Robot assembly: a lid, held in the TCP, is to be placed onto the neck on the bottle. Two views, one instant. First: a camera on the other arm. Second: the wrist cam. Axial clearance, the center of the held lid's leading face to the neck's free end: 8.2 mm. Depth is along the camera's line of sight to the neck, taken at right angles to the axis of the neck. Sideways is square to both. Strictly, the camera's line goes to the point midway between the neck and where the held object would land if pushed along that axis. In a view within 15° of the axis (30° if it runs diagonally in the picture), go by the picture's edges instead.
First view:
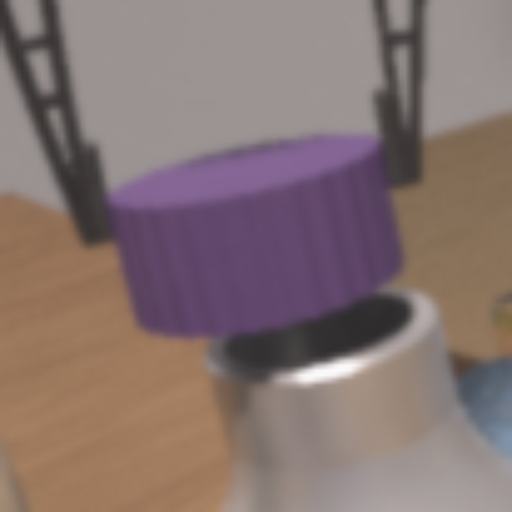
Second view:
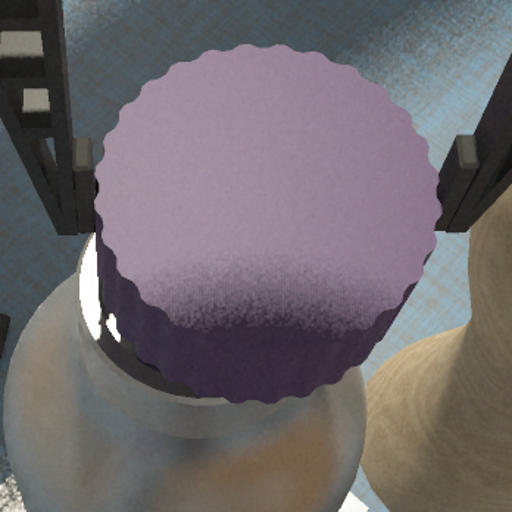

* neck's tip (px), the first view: [319, 327]
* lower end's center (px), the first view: [269, 288]
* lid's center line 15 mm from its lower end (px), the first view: [249, 198]
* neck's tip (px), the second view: [201, 284]
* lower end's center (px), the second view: [249, 260]
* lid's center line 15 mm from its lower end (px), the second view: [262, 209]
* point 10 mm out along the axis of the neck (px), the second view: [206, 253]
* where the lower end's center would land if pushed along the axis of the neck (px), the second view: [243, 285]
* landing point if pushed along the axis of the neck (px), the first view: [280, 335]
